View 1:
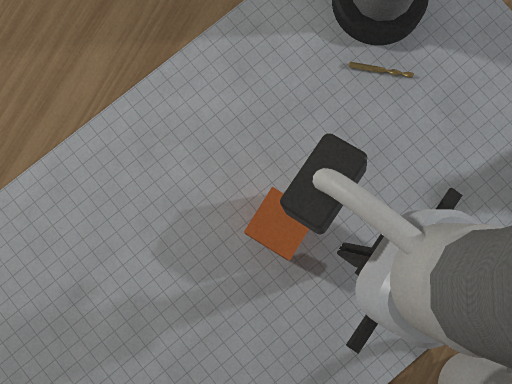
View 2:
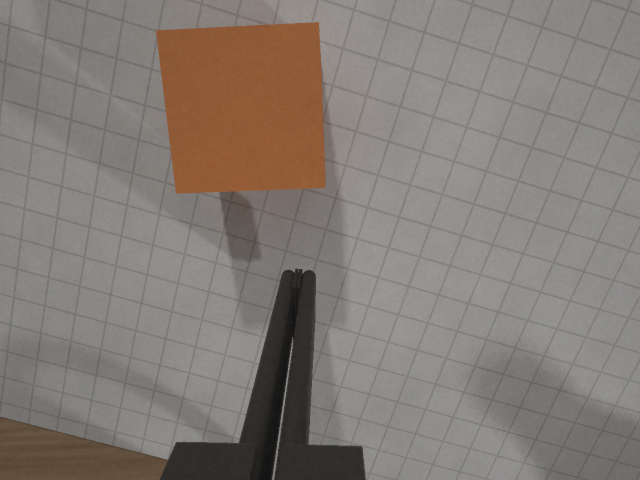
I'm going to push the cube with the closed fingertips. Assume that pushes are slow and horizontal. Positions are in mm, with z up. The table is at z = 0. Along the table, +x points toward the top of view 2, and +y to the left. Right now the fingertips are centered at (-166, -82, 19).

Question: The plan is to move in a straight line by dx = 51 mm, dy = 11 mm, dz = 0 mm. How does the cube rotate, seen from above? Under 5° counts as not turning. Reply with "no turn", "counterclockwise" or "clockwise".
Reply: no turn

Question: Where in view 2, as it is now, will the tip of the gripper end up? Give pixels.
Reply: (268, 164)

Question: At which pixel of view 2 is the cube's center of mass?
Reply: (257, 119)

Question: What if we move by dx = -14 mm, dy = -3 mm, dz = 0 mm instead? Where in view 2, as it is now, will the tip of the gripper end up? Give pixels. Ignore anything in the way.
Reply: (306, 326)
